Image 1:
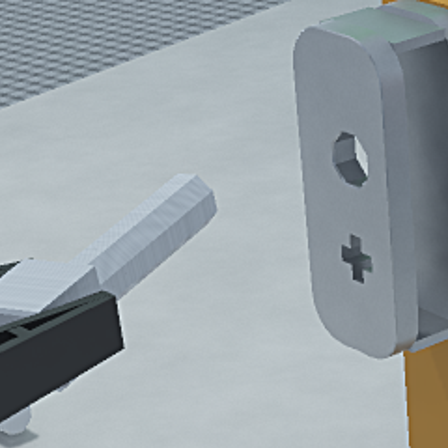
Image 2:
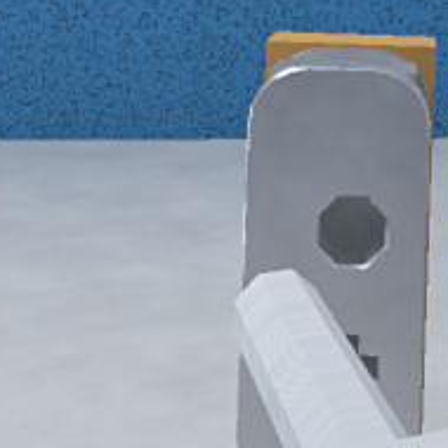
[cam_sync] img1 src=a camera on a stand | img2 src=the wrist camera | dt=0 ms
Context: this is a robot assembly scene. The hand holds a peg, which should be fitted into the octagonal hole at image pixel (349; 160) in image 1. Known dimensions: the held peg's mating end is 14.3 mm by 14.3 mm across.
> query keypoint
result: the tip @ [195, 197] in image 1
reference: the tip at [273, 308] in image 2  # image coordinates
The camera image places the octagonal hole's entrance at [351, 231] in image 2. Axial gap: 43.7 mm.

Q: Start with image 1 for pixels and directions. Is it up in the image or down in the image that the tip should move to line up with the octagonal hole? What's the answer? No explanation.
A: Down
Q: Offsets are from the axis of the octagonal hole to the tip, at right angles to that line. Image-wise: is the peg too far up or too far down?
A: Too far up
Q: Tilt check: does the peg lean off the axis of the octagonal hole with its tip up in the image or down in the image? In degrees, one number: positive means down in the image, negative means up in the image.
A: -15
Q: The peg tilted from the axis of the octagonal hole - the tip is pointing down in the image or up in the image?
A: Up
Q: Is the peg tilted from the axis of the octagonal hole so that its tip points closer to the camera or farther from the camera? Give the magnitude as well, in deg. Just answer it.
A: 18° farther
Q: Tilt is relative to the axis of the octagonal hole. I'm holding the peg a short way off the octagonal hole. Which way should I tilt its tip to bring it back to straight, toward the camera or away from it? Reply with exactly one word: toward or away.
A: toward
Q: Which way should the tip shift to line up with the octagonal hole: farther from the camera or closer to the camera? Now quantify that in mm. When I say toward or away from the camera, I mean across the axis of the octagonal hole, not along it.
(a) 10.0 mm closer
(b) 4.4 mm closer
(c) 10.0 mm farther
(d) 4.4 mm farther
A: a
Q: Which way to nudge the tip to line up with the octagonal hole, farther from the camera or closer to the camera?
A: Closer
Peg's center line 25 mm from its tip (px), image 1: [143, 240]
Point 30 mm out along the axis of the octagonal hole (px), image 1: [260, 190]
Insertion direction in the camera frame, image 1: [0.79, -0.35, 0.50]
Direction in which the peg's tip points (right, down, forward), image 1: [0.49, -0.55, 0.68]
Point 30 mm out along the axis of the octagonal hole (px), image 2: [340, 279]
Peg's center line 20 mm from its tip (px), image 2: [305, 367]
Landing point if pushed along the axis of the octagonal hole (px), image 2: [301, 233]
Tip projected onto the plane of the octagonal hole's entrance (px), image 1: [326, 154]
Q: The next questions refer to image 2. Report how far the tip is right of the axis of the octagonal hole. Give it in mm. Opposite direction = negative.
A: -10.1
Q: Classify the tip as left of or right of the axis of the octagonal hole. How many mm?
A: 10.1 mm left
